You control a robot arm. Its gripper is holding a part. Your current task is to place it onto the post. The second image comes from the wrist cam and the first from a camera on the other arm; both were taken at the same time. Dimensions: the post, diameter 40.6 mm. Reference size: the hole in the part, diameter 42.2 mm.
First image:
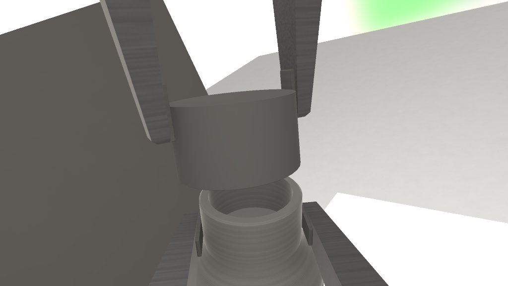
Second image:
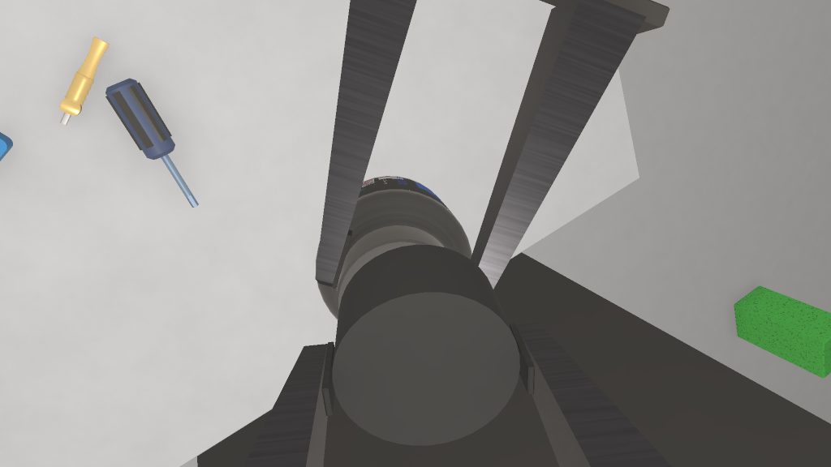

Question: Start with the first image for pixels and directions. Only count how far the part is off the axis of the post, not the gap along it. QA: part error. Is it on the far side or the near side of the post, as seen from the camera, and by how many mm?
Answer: Near side, 2 mm

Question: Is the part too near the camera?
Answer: Yes

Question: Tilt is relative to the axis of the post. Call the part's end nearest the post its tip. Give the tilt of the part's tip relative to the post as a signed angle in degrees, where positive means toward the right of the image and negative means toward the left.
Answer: +2°

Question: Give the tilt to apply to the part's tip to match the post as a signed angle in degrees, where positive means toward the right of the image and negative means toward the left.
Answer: -2°

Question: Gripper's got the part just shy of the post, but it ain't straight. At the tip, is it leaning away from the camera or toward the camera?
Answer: Toward

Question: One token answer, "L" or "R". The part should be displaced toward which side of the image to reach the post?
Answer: R
